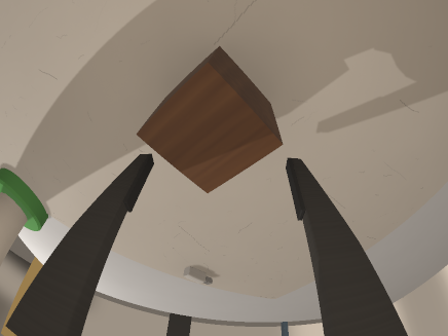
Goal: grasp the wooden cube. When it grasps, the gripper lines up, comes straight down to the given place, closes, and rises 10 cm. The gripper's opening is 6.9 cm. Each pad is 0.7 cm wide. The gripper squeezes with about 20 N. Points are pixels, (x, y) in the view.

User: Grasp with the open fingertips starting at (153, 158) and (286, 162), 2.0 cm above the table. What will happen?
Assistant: It slips out as the fingers close.
